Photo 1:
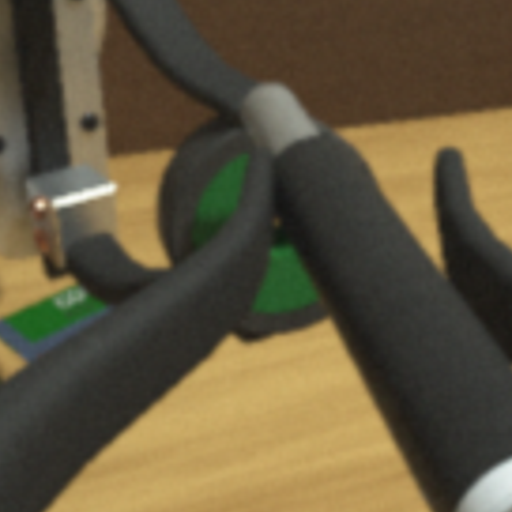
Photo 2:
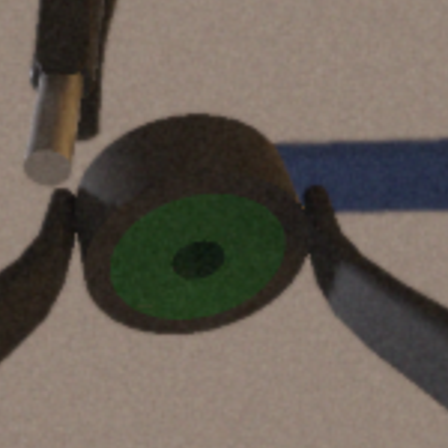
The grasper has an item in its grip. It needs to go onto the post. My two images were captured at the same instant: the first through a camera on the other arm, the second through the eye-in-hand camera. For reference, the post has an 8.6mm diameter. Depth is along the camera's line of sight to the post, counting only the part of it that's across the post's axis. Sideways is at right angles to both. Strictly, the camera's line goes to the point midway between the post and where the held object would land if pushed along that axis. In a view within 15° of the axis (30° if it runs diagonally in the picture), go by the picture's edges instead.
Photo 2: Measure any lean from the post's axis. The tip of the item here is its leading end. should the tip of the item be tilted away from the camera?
no
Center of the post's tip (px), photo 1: (268, 110)
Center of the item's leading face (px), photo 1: (279, 230)
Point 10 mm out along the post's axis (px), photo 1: (255, 89)
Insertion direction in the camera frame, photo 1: [0.28, 0.37, -0.89]
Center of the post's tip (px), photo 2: (47, 168)
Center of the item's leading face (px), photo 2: (180, 196)
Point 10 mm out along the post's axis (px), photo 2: (41, 207)
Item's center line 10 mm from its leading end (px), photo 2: (192, 236)
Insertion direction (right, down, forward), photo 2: [0.00, -0.68, 0.74]
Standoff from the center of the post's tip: 5.3 mm
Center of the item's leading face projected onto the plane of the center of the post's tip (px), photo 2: (180, 176)
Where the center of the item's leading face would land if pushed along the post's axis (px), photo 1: (287, 244)
